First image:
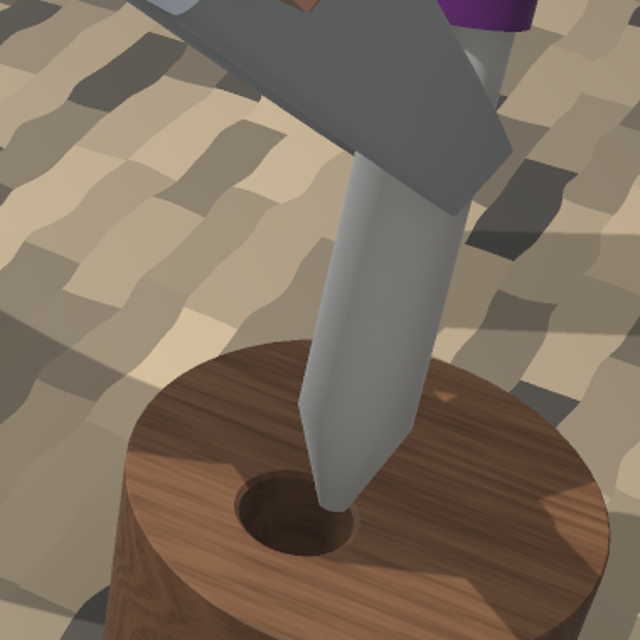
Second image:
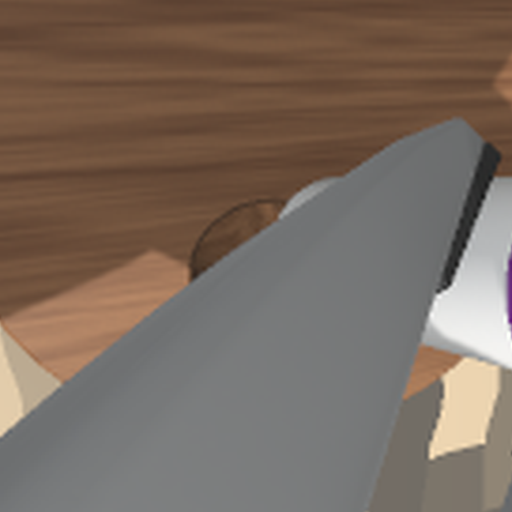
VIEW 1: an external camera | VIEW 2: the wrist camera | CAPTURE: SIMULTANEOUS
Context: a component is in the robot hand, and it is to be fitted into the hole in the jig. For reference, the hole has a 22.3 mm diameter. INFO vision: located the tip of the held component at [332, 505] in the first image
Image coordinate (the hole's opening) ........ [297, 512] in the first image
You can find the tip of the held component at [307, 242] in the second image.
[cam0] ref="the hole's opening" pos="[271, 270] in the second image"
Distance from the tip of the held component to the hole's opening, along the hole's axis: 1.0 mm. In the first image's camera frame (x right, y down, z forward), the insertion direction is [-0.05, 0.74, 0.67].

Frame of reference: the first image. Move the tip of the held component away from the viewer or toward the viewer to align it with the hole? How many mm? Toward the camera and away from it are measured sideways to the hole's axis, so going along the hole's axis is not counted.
toward, 3.0 mm
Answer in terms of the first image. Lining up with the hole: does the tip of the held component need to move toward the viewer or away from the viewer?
toward
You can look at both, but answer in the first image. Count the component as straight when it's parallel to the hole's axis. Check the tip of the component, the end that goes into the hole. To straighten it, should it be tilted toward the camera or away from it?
Away from it
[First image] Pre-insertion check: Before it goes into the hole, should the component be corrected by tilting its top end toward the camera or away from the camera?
Its top end should be tilted 16.8° toward the camera.
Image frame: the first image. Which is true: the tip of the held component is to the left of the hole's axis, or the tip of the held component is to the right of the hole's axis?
right
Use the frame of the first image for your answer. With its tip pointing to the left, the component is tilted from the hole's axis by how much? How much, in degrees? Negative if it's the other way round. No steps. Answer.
+0.3
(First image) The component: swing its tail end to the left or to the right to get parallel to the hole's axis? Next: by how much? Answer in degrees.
left, 0.3°
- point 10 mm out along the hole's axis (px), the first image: [305, 473]
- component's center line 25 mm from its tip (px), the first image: [361, 386]
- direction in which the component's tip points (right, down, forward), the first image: [-0.13, 0.89, 0.43]
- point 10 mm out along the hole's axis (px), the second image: [297, 292]
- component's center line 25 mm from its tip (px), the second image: [364, 250]
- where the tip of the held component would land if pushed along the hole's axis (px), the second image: [304, 240]
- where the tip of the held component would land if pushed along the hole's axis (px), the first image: [332, 509]
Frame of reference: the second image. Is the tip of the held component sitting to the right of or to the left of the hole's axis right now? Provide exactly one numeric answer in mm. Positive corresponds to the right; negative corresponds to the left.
+6.3
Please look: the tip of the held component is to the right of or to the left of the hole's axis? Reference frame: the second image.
right
